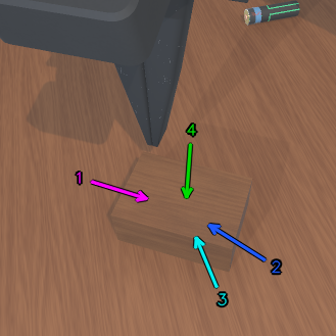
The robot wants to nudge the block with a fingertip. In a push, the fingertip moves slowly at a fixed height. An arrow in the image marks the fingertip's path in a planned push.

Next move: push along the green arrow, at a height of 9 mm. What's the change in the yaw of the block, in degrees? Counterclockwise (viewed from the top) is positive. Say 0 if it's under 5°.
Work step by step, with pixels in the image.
The push goes from (190, 144) to (186, 196).
In the image, it goes mostly down.
The center of mass is at (184, 209). Projected to the push's height, it's at (184, 214).
The push's line passes through the center of mass.
Pushing down, through the center of mass, slides it with almost no turn.
Answer: 0
